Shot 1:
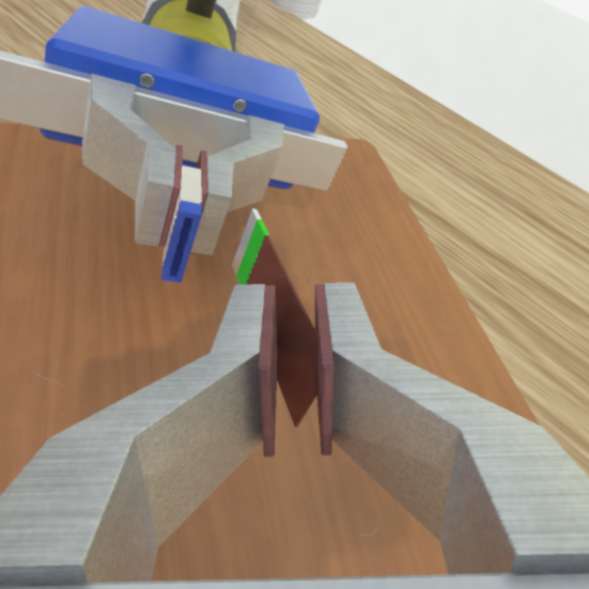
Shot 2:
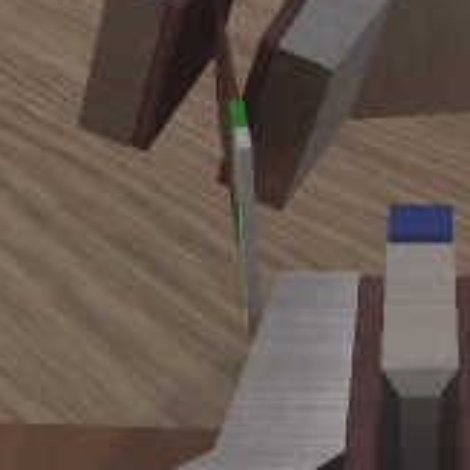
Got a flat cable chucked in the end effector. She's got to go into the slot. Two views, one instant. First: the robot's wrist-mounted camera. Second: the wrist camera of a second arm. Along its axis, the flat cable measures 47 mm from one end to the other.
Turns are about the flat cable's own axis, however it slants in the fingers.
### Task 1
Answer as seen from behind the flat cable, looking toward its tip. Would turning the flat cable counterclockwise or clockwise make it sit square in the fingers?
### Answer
counterclockwise
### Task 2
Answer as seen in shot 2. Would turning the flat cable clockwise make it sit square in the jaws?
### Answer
yes
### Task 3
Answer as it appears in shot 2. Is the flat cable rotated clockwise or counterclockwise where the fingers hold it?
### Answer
counterclockwise
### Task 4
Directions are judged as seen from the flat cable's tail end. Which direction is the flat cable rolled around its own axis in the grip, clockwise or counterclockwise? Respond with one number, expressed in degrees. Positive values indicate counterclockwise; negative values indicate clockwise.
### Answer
-21.7
